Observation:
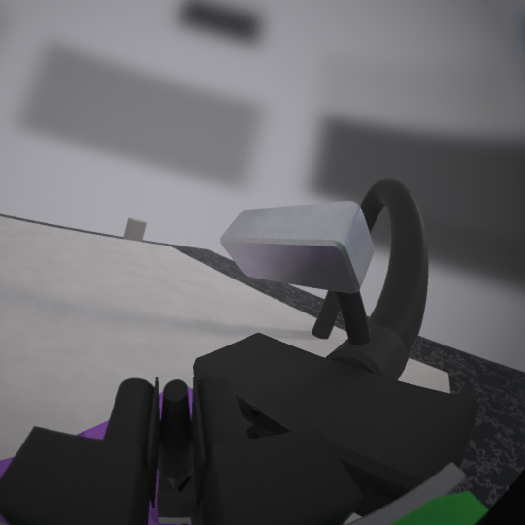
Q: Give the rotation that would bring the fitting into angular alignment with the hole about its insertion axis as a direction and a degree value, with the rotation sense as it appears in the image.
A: anticlockwise 8 deg
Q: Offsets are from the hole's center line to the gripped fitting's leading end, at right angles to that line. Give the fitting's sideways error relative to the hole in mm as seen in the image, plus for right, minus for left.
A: -1.4 mm
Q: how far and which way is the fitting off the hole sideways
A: 1.4 mm left
